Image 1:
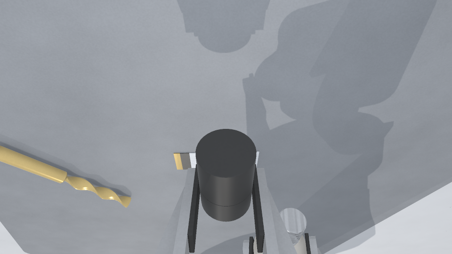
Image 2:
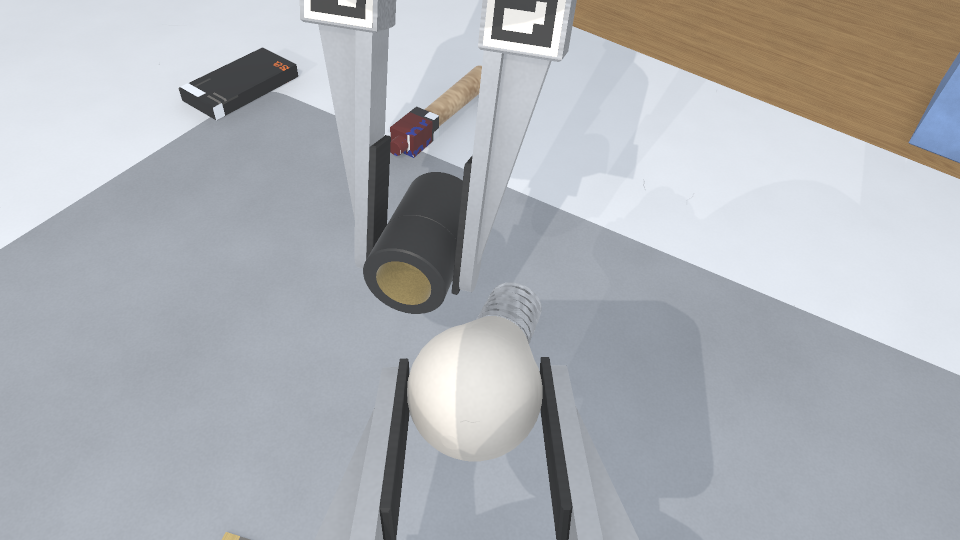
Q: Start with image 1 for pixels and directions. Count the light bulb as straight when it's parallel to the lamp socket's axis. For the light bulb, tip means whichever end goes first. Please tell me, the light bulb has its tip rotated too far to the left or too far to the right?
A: Too far to the right.
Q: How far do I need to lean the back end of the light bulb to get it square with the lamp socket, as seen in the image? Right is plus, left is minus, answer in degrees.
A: 4°
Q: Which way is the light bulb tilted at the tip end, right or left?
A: Right
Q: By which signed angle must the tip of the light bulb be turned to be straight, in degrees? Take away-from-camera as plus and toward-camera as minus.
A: -6°
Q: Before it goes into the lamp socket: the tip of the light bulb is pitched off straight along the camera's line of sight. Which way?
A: Away from the lens
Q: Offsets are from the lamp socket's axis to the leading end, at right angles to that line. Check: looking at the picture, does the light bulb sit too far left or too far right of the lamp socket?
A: Too far right
